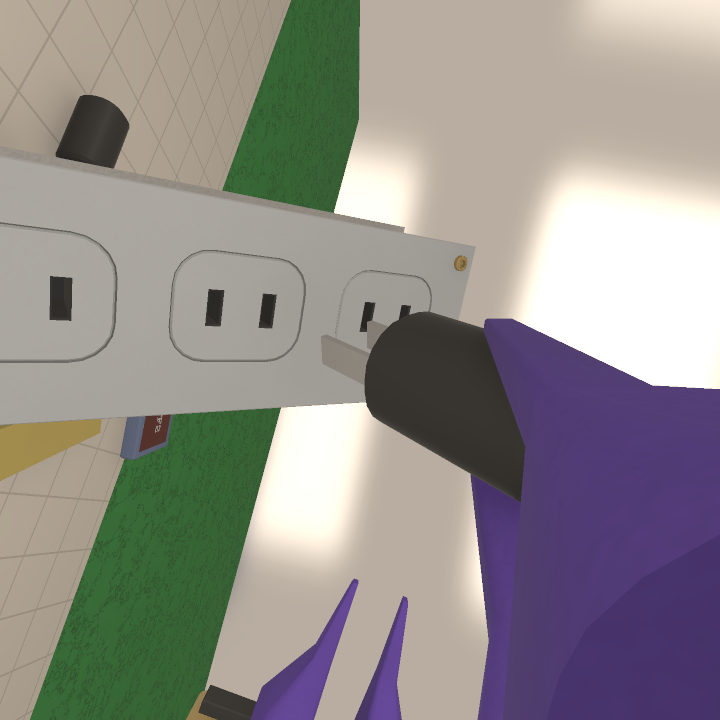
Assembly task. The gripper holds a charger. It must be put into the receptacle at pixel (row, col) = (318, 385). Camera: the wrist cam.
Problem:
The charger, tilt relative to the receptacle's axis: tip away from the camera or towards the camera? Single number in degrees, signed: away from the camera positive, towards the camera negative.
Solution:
-7.0
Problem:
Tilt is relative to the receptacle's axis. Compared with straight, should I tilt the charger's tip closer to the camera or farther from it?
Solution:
Farther from the camera.
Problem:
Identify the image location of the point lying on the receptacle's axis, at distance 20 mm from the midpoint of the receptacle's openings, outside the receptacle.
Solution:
[433, 338]
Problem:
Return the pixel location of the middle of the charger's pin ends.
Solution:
[346, 341]
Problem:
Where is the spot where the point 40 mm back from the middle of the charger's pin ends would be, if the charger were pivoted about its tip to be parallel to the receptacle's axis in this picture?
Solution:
[481, 414]
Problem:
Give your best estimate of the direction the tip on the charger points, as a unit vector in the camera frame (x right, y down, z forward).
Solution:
[-0.64, -0.30, 0.70]
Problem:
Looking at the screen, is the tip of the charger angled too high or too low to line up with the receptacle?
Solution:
Too low
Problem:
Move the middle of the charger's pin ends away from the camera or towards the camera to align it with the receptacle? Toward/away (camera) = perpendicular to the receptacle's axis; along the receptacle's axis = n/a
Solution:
Away
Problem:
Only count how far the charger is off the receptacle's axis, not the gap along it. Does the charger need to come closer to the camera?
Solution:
No.
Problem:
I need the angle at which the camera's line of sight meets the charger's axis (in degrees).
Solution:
43.2 degrees
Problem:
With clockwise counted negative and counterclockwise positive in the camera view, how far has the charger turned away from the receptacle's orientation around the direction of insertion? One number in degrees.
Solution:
+14.4°
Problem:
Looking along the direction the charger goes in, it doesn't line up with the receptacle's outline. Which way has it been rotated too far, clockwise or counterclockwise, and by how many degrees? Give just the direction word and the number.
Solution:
counterclockwise 14.4
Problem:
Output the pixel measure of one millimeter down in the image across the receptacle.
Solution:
3.6
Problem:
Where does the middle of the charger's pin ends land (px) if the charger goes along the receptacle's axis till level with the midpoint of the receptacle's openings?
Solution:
[306, 319]
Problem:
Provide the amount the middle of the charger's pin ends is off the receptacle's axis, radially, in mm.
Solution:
25 mm
